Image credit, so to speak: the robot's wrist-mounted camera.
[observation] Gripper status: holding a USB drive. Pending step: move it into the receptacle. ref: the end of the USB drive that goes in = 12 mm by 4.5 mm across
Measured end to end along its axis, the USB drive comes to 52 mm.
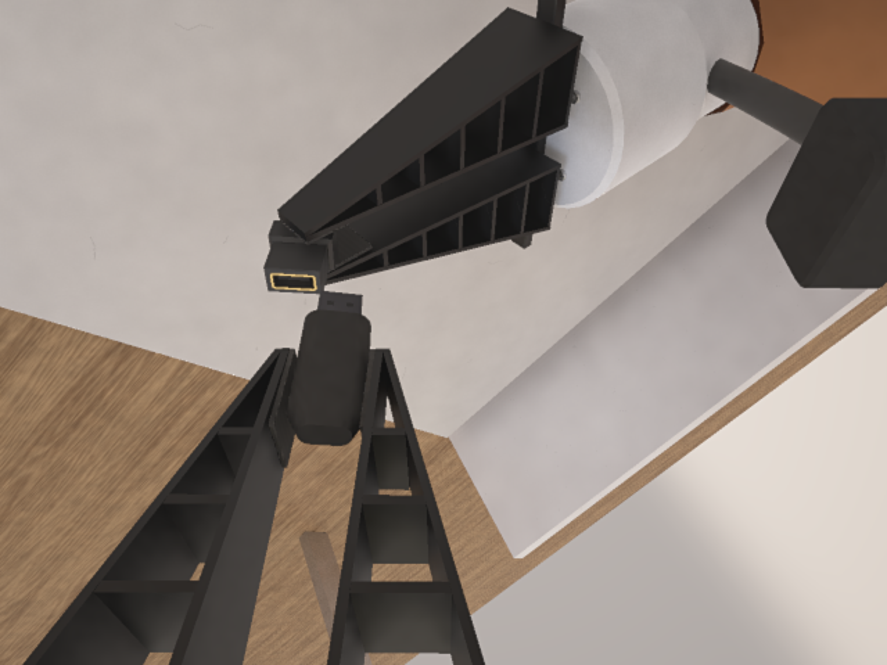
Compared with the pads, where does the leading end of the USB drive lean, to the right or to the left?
Left
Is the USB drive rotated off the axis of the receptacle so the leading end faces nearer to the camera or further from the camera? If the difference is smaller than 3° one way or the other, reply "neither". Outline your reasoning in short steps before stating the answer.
Leading end at [341, 298]
50 mm back along its center line: [325, 430]
If it were straight, that would be at [311, 445]
The difference has a component of 16.0 px nearer to the camera
At about 2.57 px/mm, that's 16.0 / 2.57 = 6.2 mm
Its rear end leans asin(6.2 / 50) = 7° that way, so its leading end points further from the camera
Final answer: Further
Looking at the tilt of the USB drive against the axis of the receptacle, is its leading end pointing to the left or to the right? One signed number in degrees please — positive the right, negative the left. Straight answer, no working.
-2
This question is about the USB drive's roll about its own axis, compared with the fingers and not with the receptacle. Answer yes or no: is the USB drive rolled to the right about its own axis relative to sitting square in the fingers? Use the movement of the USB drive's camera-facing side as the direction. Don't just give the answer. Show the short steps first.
Across its leading end, its midline runs from [319, 296] to [362, 300]
Square in the fingers, that would run from [320, 299] to [362, 297]
So it's rolled about 10° to the right
Final answer: Yes
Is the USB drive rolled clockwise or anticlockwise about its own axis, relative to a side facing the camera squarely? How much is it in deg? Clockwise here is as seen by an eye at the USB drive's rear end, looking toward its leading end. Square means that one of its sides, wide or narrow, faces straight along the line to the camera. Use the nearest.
Anticlockwise, 2°
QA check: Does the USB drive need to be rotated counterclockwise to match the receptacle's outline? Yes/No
Yes
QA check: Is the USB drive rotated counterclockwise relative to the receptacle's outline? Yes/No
No
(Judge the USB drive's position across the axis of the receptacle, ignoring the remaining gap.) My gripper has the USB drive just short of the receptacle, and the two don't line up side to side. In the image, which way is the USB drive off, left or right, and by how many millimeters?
Right, 14.4 mm
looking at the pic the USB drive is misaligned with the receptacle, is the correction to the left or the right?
to the left
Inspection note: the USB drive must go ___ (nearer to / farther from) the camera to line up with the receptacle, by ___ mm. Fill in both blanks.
Farther from, 8.1 mm
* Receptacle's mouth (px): [293, 282]
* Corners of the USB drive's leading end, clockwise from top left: [320, 289], [362, 294], [361, 306], [319, 302]
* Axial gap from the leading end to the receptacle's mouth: 10.7 mm
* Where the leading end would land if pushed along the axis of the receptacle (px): [345, 274]
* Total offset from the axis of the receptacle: 16.5 mm
